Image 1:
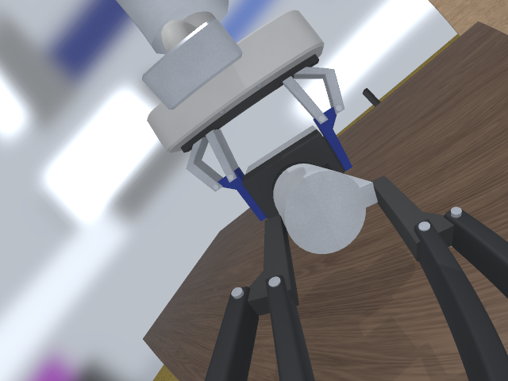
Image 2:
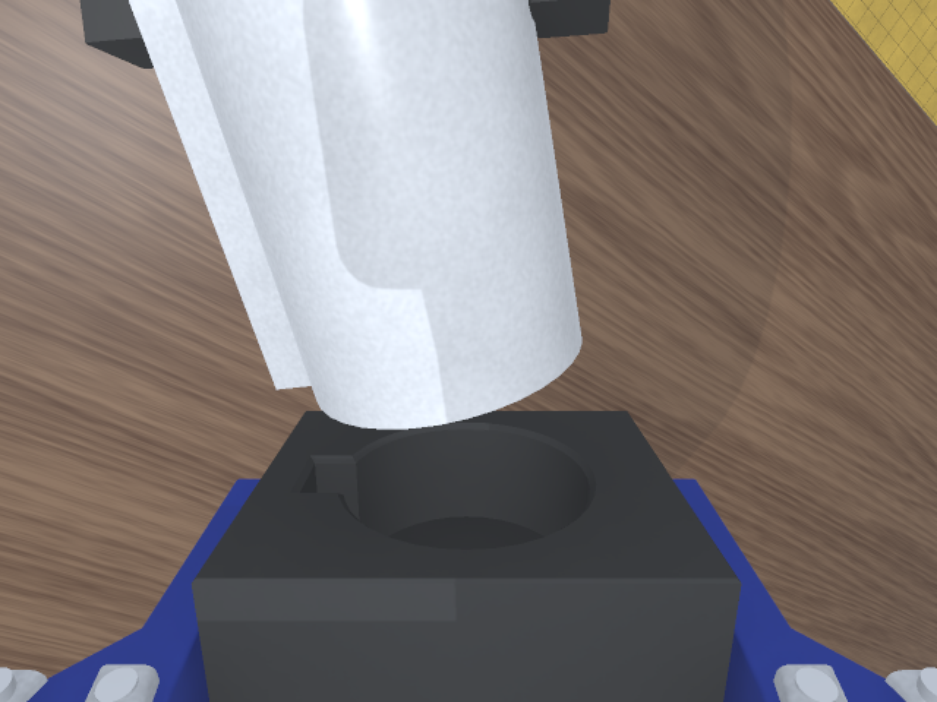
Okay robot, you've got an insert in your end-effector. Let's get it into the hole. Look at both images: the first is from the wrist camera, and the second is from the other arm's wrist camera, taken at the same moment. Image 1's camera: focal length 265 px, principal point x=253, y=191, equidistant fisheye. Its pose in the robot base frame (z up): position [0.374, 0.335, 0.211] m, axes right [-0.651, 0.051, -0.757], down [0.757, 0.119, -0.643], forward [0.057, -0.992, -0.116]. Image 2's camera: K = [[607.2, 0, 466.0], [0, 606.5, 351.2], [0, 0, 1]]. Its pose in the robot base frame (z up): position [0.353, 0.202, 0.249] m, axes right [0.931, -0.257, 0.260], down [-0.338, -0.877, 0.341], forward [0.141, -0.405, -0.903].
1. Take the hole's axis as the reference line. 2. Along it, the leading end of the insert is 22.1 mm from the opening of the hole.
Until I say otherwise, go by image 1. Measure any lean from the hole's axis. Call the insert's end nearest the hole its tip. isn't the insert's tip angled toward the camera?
no
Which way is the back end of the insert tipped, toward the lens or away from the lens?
Toward the lens
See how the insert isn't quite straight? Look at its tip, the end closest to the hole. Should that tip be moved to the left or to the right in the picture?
Right
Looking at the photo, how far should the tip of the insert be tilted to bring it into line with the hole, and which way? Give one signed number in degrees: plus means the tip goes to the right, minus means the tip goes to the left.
9°
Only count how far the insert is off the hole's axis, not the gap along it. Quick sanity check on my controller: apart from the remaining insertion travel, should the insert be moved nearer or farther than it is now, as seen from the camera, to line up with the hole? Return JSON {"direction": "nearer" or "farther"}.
{"direction": "farther"}
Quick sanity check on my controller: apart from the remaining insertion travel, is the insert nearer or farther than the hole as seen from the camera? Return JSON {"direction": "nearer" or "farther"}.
{"direction": "nearer"}
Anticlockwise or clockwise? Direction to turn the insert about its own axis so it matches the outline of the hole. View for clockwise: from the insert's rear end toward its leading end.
anticlockwise
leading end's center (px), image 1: x=303, y=194
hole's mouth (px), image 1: x=300, y=189
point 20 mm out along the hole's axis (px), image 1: x=302, y=200
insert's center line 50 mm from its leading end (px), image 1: x=324, y=211
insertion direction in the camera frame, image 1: [0.09, -0.37, 0.93]
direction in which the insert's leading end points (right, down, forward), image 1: [-0.02, -0.16, 0.99]
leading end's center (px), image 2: x=447, y=356
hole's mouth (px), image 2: x=466, y=473
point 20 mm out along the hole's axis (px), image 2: x=466, y=360
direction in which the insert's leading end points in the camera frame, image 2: [0.21, 0.90, 0.39]
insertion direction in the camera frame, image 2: [0.00, 0.96, 0.29]
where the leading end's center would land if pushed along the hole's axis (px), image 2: x=448, y=486
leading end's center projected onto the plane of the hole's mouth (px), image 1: x=300, y=182
